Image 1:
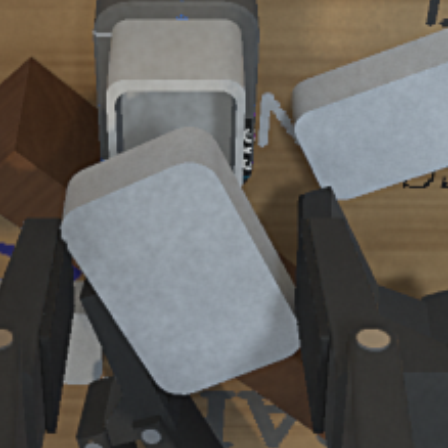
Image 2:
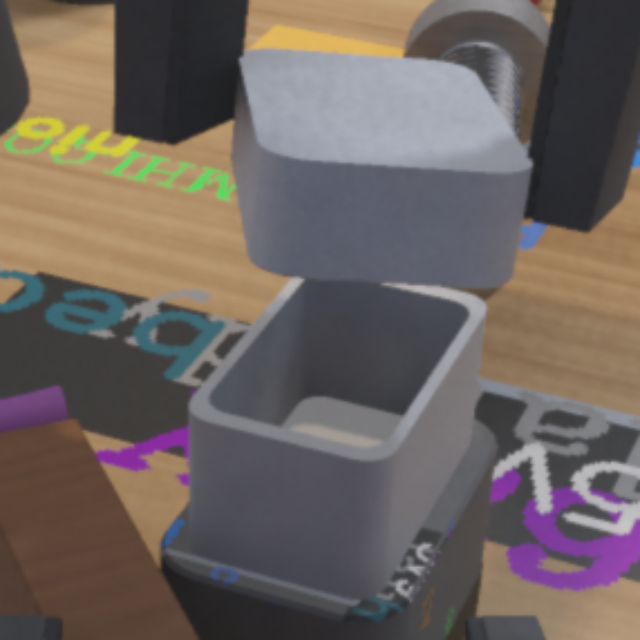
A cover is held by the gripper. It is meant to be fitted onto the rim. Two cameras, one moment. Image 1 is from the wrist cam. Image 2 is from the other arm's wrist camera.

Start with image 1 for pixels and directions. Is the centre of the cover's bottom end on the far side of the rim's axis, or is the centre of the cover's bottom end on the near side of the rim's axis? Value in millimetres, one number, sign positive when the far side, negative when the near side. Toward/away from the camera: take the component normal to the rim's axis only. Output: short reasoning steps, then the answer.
Image 1: leading end at [185, 245], rim at [176, 167]
Image 2: leading end at [362, 214], rim at [344, 353]
Let g be the gap along the axis, d the offset away from image 1's camera, and s the offset to the right in image 1
s ≈ 1.7 mm
In image 1 it looks 13.6 mm out along the axis: 0.63 g + 0.77 d = 13.6
In image 2 it looks 15.5 mm out along the axis: 0.85 g - 0.49 d - 0.17 s = 15.5
Solving: g = 19.5 mm, d = 1.7 mm
Answer: 1.7
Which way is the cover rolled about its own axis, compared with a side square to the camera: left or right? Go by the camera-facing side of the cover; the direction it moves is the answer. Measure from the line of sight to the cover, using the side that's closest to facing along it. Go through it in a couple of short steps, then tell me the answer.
Across its leading end, its midline runs from [115, 274] to [257, 216]
Square to the camera, that would run from [106, 245] to [264, 245]
So it's rolled about 26° left
Answer: left
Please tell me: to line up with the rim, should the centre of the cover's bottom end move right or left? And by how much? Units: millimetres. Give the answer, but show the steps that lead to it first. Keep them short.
Leading end at [185, 245], rim at [176, 167]
Gap along the axis ≈ 19.4 mm
Pushed straight on, it lands at [185, 174]
Its miss has a component of 8.9 px right
Scale that way ≈ 5.32 px/mm
Offset = 8.9 / 5.32 = 1.7 mm
Answer: 1.7 mm left
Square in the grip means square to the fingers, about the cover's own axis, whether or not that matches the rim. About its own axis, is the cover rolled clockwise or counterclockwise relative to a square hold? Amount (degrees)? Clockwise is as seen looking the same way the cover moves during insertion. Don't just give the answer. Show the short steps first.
Across its leading end, its midline runs from [115, 274] to [257, 216]
Square in the fingers, that would run from [106, 245] to [264, 245]
So it's rolled about 26° counterclockwise
Answer: 26° counterclockwise
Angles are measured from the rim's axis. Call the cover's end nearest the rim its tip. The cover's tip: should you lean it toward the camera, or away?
toward
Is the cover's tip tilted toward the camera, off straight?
No.
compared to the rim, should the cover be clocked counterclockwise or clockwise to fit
clockwise
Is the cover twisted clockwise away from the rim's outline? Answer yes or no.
No
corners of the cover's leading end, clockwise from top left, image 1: [56, 180], [203, 116], [305, 305], [169, 358]
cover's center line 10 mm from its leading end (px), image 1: [185, 278]
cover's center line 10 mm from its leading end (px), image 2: [373, 125]
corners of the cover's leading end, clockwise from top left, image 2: [228, 147], [454, 163], [521, 292], [250, 276]
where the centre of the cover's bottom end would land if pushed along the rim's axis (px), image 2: [352, 363]
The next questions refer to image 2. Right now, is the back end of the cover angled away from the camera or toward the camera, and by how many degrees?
Away from the camera, 9 degrees
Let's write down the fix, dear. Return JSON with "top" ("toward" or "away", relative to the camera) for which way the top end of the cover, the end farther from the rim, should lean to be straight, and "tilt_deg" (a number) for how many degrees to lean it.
{"top": "toward", "tilt_deg": 9}
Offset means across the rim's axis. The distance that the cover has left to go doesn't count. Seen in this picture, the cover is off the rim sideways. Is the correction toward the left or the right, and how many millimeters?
Toward the left, 1.0 mm
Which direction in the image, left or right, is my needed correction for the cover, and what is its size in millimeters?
Left, 1.0 mm
